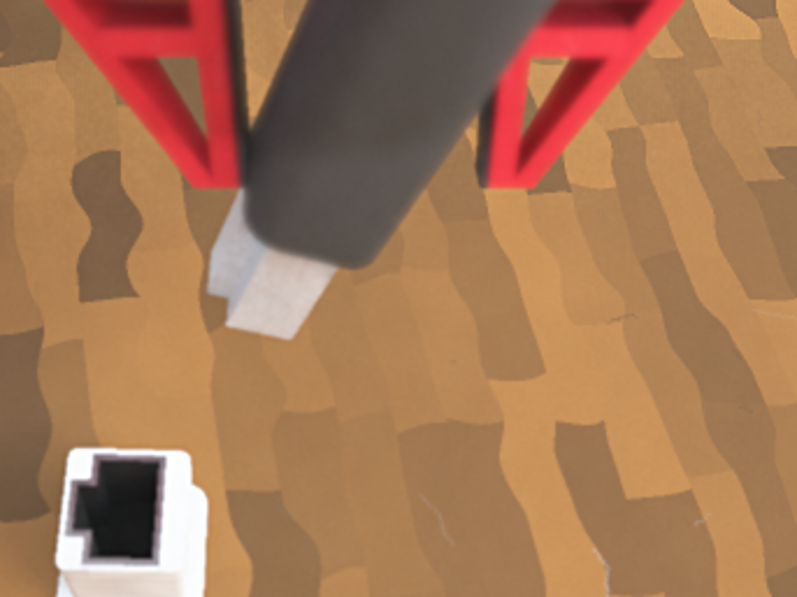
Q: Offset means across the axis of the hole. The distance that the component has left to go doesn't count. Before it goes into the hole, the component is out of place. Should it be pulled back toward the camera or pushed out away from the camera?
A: Pulled back

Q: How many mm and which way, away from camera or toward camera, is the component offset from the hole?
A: 13.1 mm away from the camera.

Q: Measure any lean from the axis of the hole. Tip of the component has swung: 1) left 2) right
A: 1

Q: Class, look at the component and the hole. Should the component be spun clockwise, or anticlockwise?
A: anticlockwise

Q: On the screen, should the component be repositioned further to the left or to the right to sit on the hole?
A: It should be repositioned further to the left.

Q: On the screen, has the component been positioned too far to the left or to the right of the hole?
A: It has been positioned too far to the right.
